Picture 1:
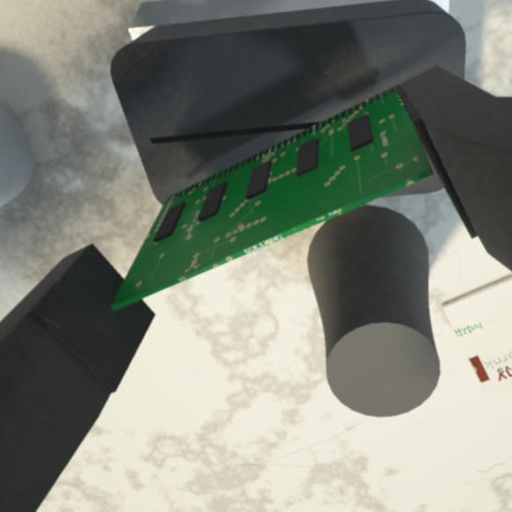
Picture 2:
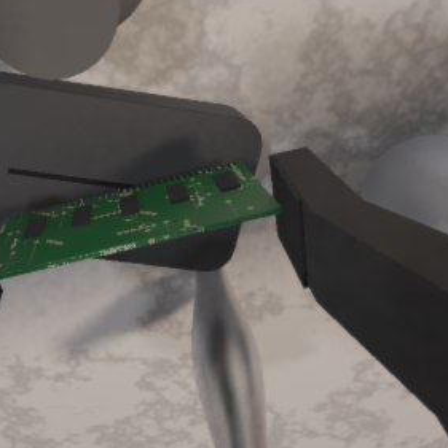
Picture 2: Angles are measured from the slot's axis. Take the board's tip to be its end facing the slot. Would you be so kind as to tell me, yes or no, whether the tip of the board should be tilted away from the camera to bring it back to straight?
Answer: No
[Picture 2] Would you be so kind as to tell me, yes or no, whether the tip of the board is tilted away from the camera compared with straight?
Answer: Yes
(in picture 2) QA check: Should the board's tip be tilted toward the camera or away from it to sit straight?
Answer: The tip should be tilted 2° toward the camera.
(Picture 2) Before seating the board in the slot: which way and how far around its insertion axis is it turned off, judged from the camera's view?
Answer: counterclockwise 23°
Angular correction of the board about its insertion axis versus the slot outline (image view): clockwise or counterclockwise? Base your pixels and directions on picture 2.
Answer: clockwise
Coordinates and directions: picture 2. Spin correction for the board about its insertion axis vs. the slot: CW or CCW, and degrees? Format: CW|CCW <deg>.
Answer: CW 23
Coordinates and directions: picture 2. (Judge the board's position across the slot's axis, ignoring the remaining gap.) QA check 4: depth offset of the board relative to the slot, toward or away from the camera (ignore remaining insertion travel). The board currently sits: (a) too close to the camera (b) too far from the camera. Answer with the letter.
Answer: a
